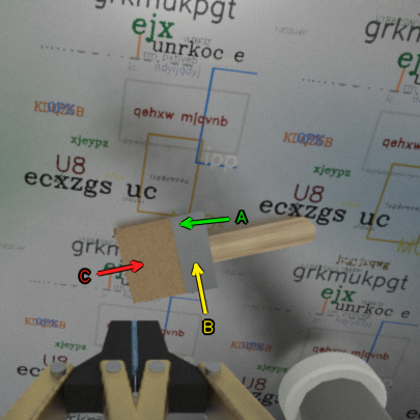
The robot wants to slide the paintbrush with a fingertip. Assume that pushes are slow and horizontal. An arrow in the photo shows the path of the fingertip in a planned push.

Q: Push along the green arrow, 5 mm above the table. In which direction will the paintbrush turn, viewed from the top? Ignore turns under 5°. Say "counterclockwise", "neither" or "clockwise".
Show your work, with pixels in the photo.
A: The push goes from [228, 219] to [182, 224].
In the photo, it goes mostly left.
The center of mass is at [195, 252].
The push's line passes above the center of mass.
Pushing left, above the center of mass, turns it counterclockwise.
Answer: counterclockwise
